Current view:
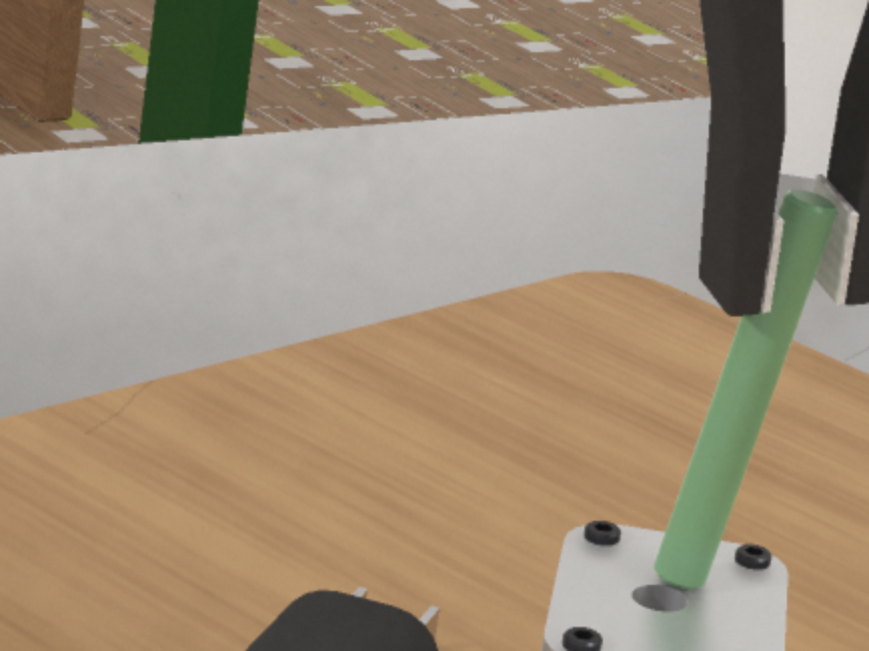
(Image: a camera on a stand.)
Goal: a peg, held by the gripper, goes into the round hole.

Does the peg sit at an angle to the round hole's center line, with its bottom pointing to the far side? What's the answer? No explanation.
No
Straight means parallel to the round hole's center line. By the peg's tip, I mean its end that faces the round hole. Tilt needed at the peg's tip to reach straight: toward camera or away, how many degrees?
Away, 3°
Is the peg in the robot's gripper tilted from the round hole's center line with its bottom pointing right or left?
Left
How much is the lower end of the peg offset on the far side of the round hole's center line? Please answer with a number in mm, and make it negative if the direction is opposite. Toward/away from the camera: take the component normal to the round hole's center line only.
+6
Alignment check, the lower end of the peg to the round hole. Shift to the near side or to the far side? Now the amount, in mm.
6 mm to the near side
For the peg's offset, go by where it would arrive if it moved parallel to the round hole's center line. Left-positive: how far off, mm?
-2 mm
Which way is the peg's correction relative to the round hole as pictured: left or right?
Left
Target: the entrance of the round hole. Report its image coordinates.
[659, 598]
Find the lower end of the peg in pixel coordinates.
[678, 578]
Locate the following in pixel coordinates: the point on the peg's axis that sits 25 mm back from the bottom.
[732, 425]
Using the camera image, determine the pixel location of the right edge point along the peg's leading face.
[699, 585]
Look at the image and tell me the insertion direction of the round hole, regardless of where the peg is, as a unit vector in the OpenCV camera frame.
[-0.17, 0.95, 0.25]
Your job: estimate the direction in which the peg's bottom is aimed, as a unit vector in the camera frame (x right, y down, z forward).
[-0.33, 0.93, 0.19]
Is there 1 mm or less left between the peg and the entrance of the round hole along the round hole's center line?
Yes
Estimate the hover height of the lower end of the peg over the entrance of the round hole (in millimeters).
1
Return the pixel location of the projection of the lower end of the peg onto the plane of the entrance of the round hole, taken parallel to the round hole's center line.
[677, 582]
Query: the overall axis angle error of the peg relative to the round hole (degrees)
10
